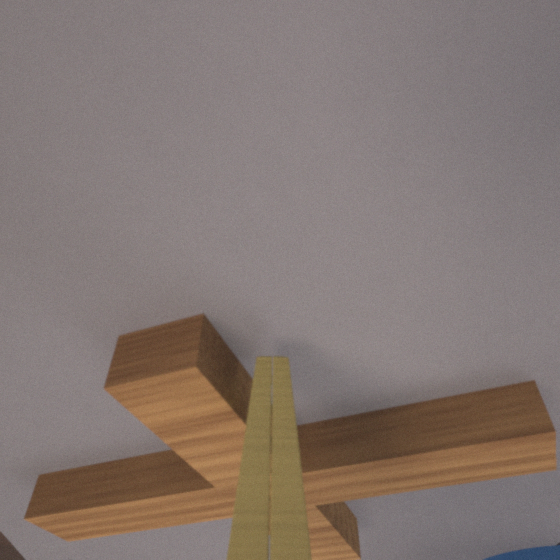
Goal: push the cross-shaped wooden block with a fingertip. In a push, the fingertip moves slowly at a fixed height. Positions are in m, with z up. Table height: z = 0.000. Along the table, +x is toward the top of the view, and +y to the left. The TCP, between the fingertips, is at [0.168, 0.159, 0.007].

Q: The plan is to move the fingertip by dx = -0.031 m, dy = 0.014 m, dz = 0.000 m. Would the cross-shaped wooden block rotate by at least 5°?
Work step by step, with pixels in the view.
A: The push goes from [272, 372] to [222, 436].
In the view, it goes mostly down.
The center of mass is at [267, 472].
The push's line passes left of the center of mass.
Pushing down, left of the center of mass, turns it counterclockwise.
Answer: Yes.

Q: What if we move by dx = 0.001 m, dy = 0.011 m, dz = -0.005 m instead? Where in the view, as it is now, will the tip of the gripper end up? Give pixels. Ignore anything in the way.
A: [228, 352]
